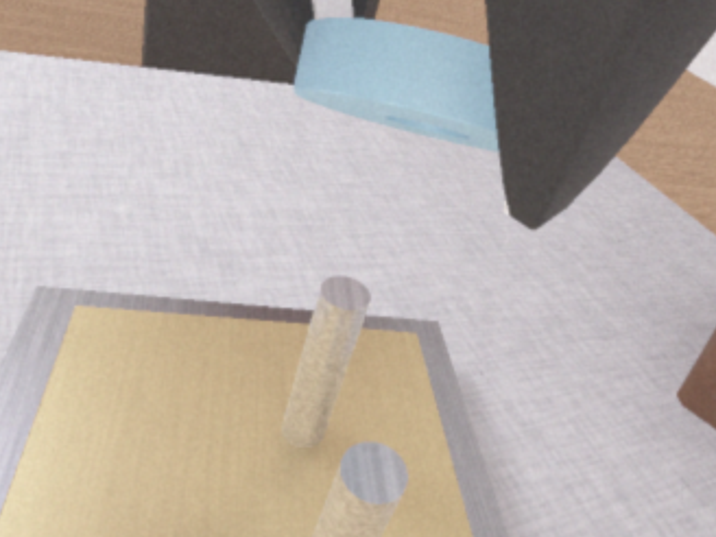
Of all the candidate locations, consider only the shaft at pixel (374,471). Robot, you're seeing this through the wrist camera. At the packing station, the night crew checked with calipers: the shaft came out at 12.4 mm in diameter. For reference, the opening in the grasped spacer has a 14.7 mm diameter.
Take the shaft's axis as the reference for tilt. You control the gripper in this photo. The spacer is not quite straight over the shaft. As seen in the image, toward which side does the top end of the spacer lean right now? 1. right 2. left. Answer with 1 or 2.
2
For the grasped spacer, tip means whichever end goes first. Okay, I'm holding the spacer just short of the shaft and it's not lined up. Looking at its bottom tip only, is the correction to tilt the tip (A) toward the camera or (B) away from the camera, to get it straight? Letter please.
B
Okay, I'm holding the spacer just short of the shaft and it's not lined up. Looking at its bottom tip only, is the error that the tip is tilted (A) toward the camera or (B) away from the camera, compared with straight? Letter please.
A
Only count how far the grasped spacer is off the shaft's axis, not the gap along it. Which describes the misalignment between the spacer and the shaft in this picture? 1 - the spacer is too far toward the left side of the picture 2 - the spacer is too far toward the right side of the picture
1
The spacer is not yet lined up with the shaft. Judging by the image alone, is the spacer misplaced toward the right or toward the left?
Toward the left
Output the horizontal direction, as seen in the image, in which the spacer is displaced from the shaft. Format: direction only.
left
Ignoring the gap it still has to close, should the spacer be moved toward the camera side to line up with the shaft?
Yes
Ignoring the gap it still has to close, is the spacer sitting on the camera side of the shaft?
No
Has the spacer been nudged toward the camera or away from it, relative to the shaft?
Away from it
